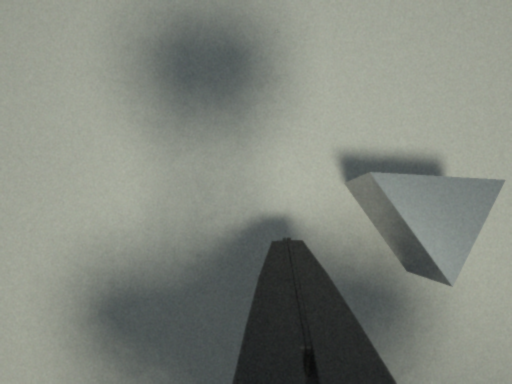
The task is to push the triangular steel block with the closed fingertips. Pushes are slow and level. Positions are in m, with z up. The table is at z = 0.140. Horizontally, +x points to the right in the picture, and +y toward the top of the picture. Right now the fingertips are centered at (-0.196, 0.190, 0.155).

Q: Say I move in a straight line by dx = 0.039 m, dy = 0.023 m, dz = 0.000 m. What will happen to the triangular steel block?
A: It slides, and turns clockwise by about 25° (seen from above).

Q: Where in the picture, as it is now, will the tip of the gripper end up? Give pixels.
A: (392, 189)

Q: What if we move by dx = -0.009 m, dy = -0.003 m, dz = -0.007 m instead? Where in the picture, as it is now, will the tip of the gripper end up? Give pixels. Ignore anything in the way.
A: (260, 260)

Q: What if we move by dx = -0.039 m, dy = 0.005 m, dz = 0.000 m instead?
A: (176, 238)

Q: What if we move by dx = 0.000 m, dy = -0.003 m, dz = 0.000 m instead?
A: (286, 262)
